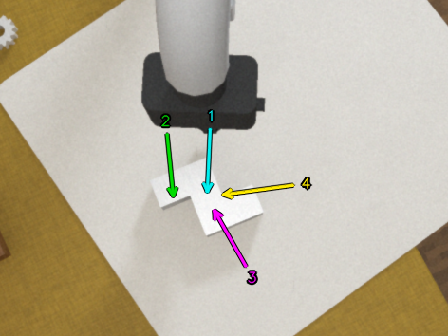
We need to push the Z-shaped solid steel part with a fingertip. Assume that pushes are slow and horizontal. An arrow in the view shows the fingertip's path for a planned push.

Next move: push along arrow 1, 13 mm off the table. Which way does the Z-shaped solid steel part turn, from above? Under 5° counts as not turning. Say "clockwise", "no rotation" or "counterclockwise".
no rotation
